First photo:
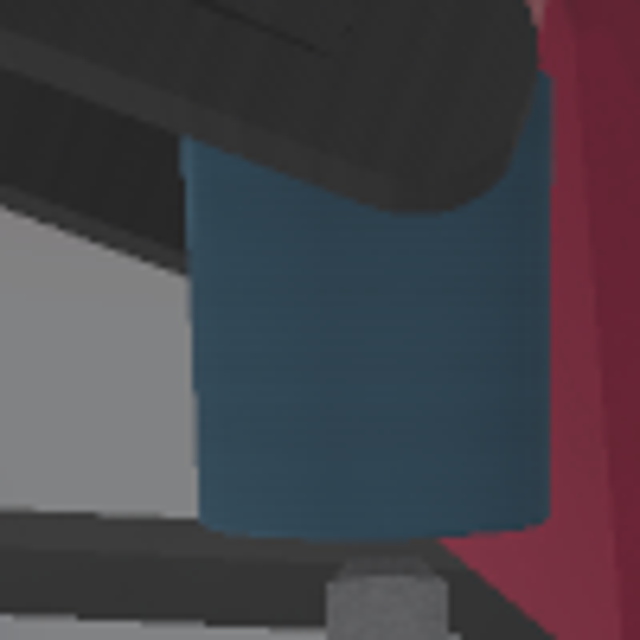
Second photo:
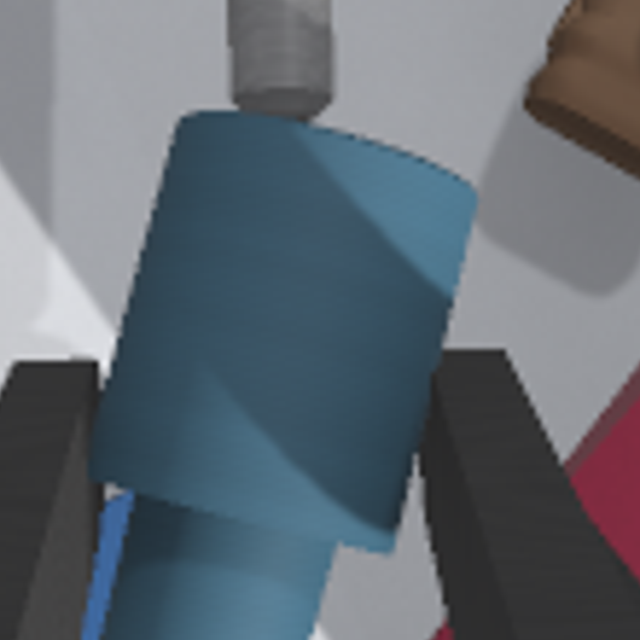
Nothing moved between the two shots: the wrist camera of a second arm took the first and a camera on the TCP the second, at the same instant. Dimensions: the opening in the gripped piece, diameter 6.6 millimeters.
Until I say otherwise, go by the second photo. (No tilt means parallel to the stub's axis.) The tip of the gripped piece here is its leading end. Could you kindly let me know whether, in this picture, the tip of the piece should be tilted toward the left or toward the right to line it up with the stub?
The tip should be tilted toward the left.
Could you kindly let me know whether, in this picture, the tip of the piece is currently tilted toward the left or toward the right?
The tip is tilted toward the right.
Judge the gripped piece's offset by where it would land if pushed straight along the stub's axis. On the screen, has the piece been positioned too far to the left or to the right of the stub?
It has been positioned too far to the right.
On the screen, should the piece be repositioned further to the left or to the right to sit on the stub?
It should be repositioned further to the left.
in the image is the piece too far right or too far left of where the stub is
too far right
